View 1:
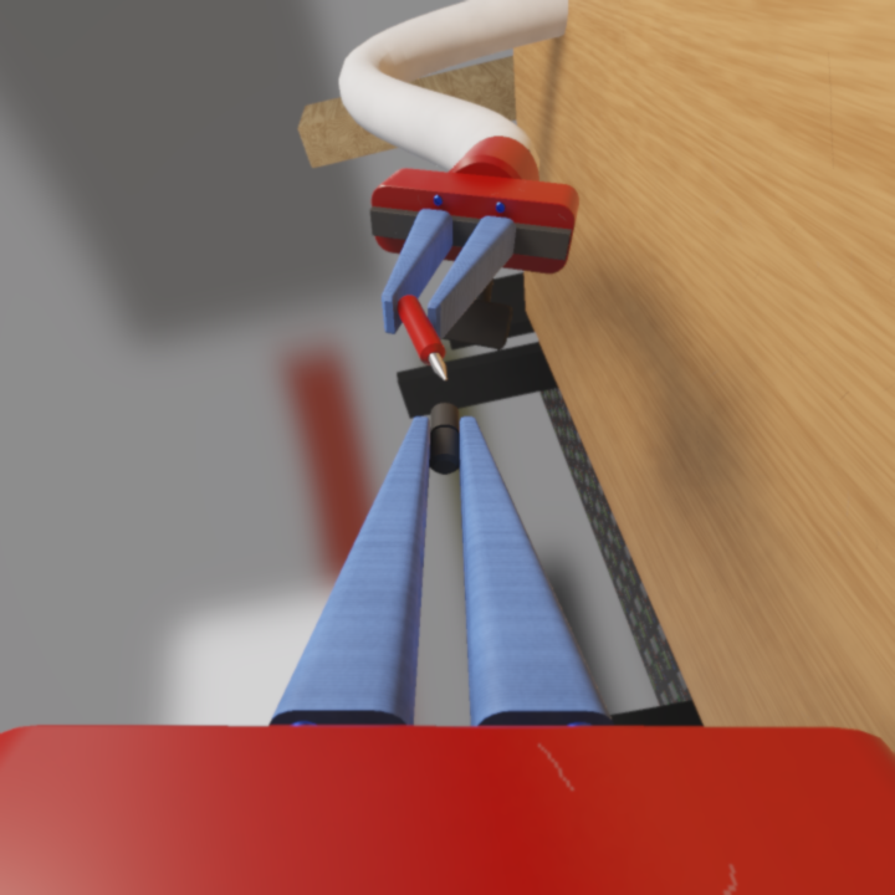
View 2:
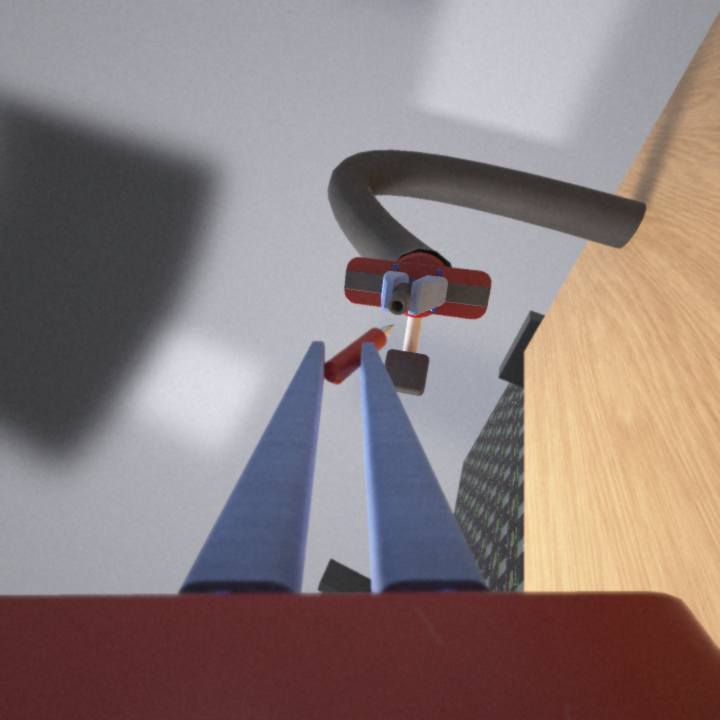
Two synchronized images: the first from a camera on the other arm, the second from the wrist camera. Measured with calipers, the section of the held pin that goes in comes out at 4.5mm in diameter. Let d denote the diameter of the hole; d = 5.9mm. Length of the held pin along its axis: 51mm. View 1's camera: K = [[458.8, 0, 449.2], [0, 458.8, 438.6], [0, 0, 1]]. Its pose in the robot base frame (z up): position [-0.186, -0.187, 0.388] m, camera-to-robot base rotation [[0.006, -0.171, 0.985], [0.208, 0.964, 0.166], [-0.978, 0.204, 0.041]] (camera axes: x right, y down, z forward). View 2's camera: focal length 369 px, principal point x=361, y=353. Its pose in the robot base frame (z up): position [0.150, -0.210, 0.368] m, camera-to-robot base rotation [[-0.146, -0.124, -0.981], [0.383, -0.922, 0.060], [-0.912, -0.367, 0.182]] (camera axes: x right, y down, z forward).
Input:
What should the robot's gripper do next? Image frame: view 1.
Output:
Tilt the held pin's rear end 19 deg right and 2 deg to the far side, pivoting on its tip. Move the held pin 5.0 mm to the far side. Then push it straight in.
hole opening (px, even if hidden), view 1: x=445, y=413
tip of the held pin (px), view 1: x=445, y=379
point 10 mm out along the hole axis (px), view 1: x=445, y=394
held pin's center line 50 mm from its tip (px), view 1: x=407, y=304
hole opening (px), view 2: x=397, y=306
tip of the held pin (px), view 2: x=393, y=325
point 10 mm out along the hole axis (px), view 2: x=394, y=314
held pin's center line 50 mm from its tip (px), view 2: x=330, y=374
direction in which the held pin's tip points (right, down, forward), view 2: [0.54, -0.43, 0.72]
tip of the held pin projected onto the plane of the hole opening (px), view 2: x=396, y=315
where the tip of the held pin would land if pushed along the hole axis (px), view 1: x=445, y=402
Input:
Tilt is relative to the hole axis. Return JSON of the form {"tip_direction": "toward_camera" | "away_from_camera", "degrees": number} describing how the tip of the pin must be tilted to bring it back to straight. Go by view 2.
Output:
{"tip_direction": "away_from_camera", "degrees": 7}
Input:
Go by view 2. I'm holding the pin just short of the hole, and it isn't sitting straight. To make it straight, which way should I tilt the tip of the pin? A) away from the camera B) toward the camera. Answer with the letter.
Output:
A
